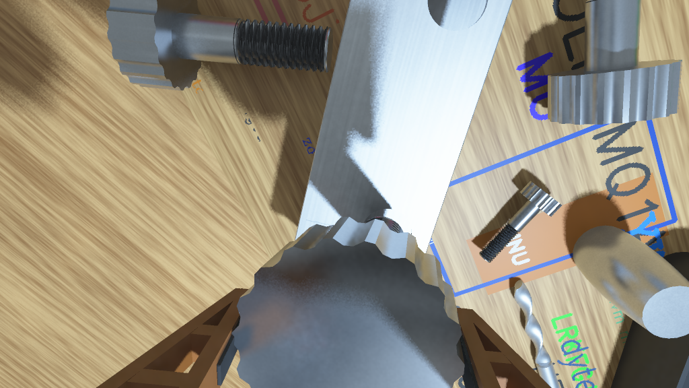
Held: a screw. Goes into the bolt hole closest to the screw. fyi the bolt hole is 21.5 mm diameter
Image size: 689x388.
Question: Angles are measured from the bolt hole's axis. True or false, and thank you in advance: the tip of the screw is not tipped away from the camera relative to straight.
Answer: False

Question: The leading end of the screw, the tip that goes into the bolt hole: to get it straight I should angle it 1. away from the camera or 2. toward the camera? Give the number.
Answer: 2

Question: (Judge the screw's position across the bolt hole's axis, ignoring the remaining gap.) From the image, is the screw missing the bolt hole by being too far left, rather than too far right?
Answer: Yes

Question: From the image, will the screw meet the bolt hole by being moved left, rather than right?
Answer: No

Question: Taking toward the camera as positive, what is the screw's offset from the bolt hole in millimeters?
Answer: 1 mm

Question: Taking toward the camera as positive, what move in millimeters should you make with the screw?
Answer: -1 mm

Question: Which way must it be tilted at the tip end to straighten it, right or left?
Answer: left

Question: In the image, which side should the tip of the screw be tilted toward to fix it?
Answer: Left
